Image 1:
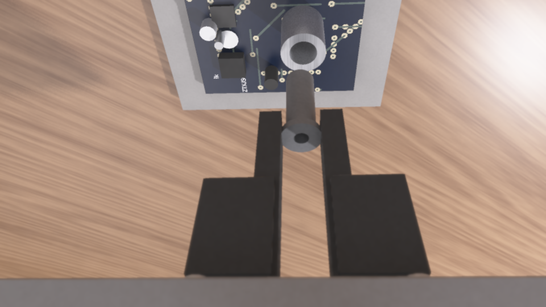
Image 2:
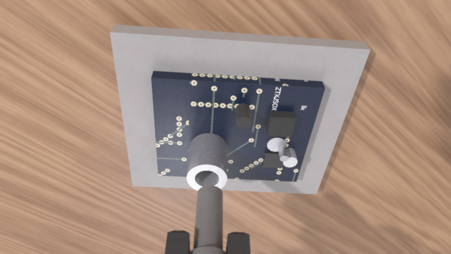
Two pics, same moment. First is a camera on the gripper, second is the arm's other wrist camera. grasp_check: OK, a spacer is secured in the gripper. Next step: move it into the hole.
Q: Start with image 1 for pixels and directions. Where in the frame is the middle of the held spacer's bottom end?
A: [299, 80]

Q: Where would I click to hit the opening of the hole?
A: [303, 53]

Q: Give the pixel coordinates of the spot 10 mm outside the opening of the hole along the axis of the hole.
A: [304, 73]

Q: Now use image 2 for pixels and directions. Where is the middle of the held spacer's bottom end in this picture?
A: [210, 193]

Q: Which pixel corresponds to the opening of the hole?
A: [206, 178]

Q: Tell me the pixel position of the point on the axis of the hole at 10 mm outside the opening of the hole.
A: [205, 202]

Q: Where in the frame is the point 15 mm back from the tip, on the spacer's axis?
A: [208, 234]

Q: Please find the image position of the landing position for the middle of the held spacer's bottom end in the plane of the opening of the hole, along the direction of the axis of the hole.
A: [210, 172]

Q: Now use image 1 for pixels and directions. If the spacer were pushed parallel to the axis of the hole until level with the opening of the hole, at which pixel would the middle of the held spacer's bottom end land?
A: [299, 61]

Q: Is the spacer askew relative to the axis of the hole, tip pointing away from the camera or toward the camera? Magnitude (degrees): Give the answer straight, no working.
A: 0 deg

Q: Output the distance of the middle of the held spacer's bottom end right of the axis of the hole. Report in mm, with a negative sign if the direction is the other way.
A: -1.3

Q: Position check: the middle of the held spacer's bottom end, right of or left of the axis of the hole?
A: left

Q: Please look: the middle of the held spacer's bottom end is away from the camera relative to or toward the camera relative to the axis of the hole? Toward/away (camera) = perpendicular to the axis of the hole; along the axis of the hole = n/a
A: away

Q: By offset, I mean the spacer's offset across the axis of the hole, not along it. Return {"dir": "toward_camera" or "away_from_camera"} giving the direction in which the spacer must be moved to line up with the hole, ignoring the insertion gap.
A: {"dir": "toward_camera"}

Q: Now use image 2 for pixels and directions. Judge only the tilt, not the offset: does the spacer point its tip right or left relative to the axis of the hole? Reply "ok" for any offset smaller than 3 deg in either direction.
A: ok

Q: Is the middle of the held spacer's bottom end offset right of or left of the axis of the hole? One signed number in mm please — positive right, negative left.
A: 1.2

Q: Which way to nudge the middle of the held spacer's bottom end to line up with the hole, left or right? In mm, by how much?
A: left, 1.2 mm
